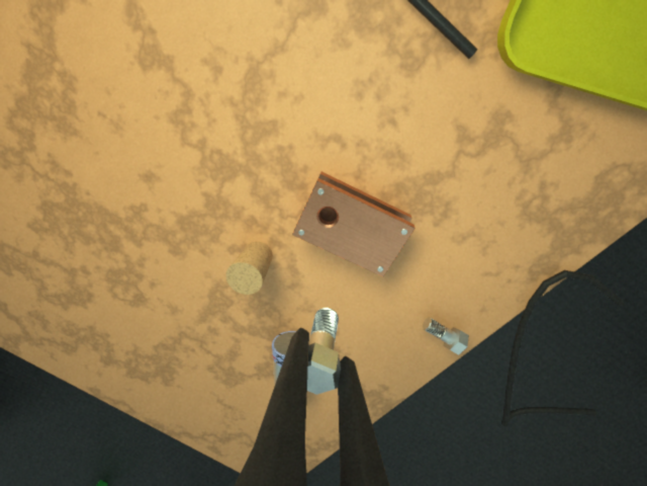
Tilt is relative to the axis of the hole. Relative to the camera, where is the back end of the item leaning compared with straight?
Away from the camera
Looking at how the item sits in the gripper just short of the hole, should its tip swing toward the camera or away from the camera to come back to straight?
Its tip should swing 7° away from the camera.
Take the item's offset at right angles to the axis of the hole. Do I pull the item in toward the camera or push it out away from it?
Pull it in toward the camera, 18 mm.
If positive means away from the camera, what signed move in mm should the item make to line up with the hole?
-18 mm
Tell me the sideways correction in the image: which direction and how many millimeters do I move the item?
Left, 11 mm
